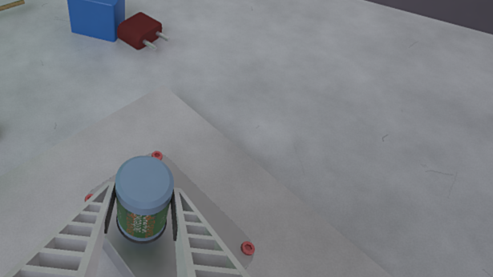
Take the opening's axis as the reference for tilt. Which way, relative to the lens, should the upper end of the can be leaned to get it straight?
Away from the lens
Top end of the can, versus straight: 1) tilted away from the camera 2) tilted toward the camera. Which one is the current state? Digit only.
2
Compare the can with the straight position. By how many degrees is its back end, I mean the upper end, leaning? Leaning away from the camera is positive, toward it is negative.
-4°
